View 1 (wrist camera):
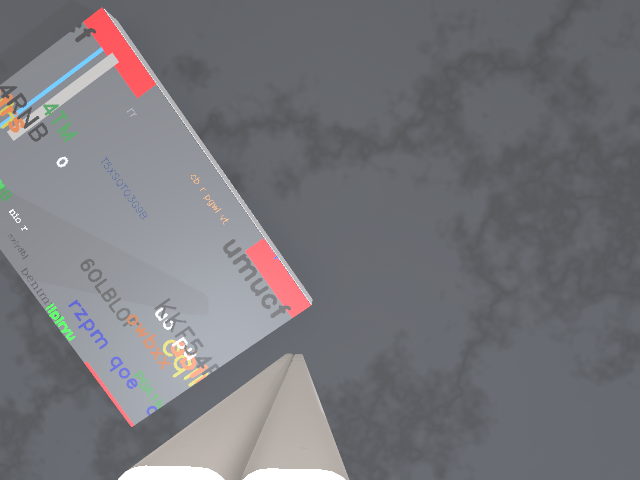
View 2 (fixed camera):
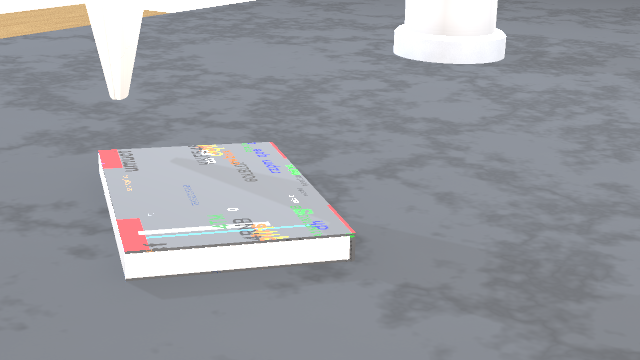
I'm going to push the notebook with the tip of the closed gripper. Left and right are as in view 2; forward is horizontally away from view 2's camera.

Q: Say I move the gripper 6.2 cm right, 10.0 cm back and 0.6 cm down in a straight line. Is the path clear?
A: Yes
